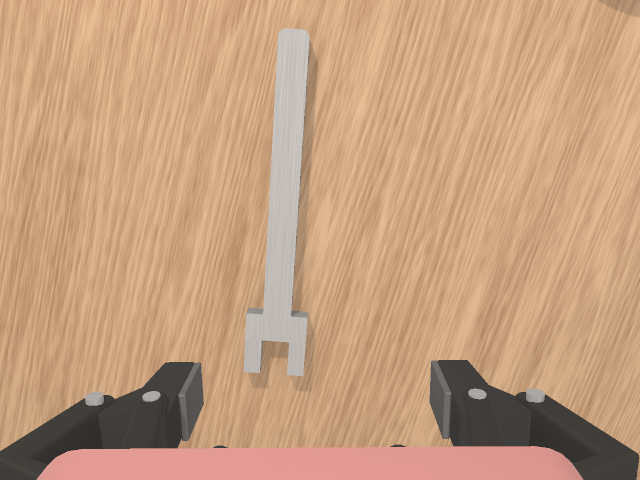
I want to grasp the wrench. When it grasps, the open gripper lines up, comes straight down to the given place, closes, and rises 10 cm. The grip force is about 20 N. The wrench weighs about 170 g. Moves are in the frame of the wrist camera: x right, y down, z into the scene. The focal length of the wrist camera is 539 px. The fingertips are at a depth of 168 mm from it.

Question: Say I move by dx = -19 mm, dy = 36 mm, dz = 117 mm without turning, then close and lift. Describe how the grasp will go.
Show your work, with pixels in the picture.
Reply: Open fingertips: (215, 393) and (349, 392)
Their height above the table: 3 mm
Way in: clear.
Between the pads: nothing. They close 5 mm to the side of it.
Answer: The fingers miss it, and close on air.
